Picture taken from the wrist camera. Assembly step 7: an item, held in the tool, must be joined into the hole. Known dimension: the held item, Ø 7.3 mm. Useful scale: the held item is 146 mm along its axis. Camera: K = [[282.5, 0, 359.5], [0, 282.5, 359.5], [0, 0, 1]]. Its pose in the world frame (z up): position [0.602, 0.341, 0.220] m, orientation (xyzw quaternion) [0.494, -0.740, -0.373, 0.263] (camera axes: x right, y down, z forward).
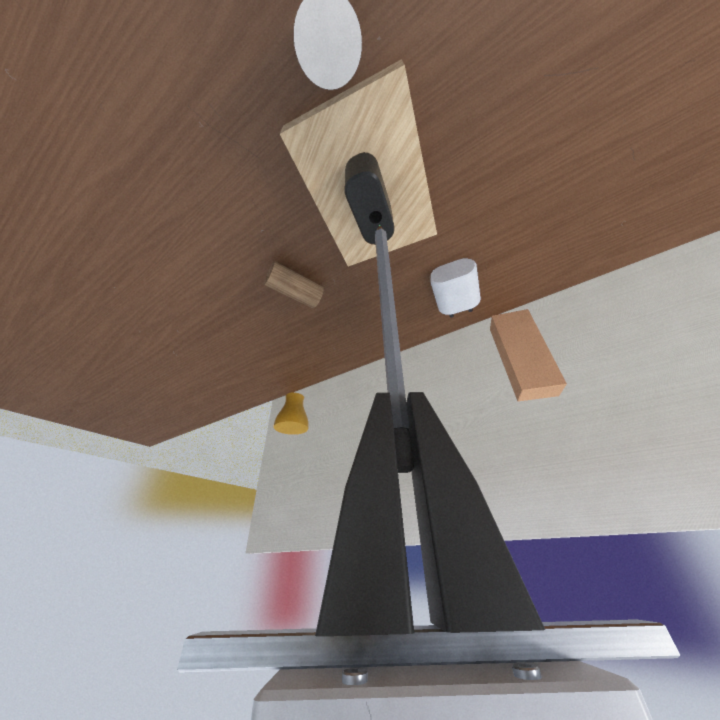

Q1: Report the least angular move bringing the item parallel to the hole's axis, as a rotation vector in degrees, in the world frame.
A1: [1, 3, 0]
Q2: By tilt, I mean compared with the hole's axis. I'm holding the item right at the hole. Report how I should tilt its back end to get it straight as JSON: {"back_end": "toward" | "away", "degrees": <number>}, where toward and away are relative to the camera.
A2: {"back_end": "toward", "degrees": 3}
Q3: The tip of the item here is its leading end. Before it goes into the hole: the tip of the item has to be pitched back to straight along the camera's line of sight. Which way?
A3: Away from the lens
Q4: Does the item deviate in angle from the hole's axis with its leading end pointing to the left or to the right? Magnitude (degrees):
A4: 0°
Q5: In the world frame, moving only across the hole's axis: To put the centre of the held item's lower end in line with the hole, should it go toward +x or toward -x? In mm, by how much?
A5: 3.5 mm +x
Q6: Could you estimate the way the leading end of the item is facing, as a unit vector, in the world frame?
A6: [0.04, -0.02, -1.00]
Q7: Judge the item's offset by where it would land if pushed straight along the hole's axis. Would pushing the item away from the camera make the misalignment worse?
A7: Yes
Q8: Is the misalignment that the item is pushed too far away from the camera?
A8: Yes
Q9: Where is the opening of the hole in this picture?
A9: (375, 217)
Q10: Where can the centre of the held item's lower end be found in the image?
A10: (379, 225)
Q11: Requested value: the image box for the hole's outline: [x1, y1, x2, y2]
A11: [369, 210, 382, 223]
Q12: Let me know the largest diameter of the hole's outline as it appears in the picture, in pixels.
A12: 13
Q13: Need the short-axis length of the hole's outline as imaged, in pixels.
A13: 13
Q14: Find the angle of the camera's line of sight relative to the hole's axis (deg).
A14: 28
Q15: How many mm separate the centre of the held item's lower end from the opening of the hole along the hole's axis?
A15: 4.4 mm
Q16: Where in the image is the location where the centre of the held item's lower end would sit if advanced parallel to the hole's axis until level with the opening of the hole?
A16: (379, 221)
